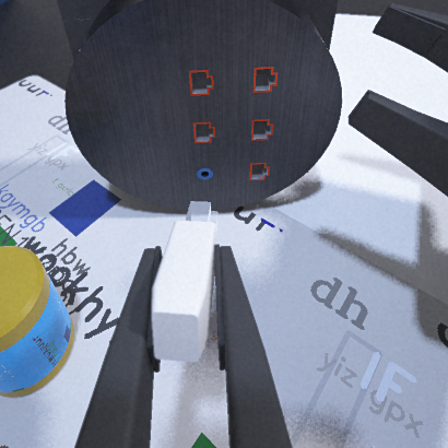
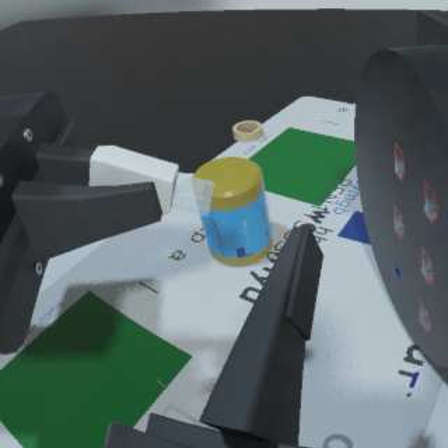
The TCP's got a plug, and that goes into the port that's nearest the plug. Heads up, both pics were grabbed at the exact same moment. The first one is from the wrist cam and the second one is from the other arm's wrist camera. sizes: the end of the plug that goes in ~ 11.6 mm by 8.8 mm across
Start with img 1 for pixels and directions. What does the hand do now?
Swing the plug's back end 7 deg to the right and 21 deg away from the viewer, pivoting on its tip. Shift the plug 3.7 mm toward the viewer. Then push it straight in.
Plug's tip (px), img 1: (201, 216)
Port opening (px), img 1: (199, 83)
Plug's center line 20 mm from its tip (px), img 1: (193, 254)
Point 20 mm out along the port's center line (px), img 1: (199, 107)
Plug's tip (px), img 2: (211, 199)
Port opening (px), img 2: (398, 162)
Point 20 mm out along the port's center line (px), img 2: (351, 170)
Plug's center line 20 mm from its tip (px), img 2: (161, 186)
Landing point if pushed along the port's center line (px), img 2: (398, 170)
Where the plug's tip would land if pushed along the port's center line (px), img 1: (199, 89)

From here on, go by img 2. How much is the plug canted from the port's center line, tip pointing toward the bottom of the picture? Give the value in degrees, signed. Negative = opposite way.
21

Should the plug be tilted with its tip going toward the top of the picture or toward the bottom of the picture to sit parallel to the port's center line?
Up

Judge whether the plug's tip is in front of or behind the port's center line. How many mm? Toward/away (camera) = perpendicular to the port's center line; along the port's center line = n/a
2.2 mm behind

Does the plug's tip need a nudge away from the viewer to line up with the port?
No
